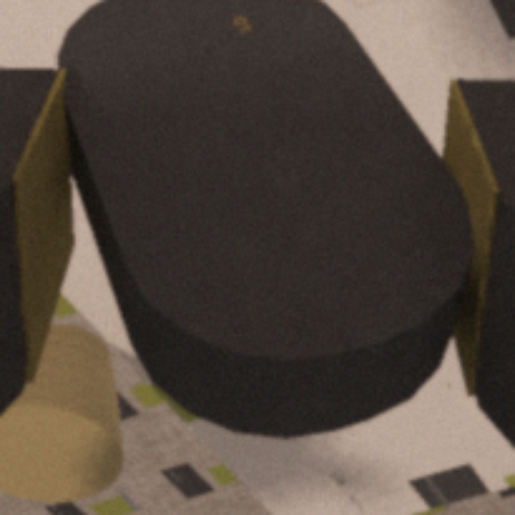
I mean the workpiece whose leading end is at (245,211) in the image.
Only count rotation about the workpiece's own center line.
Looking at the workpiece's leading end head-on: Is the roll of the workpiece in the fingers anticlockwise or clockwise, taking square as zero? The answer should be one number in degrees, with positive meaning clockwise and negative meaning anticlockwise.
22
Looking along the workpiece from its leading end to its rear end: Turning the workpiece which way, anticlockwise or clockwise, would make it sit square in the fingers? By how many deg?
22° anticlockwise
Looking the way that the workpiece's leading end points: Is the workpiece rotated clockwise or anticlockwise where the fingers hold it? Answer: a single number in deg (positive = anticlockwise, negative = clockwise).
22
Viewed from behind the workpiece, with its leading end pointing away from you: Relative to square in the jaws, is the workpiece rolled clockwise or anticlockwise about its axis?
Anticlockwise
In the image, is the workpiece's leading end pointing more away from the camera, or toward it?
Away
